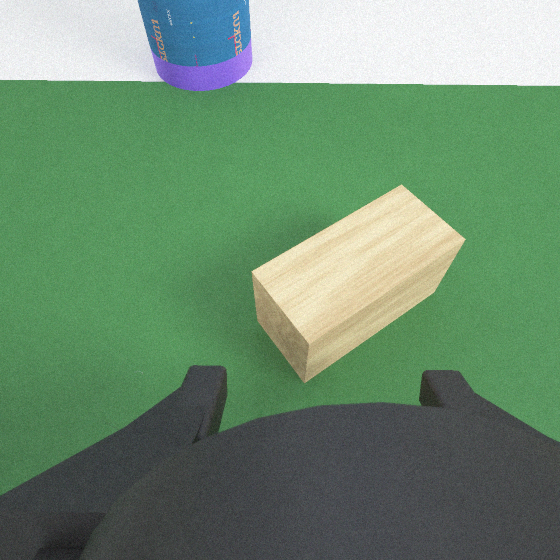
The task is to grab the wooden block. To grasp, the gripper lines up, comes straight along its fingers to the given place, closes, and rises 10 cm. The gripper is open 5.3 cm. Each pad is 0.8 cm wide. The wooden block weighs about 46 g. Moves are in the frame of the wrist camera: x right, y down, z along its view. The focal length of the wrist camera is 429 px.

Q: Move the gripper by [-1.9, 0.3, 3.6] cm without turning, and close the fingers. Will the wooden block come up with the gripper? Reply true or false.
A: false

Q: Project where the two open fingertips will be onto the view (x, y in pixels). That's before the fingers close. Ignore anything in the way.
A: [186, 366] and [334, 369]
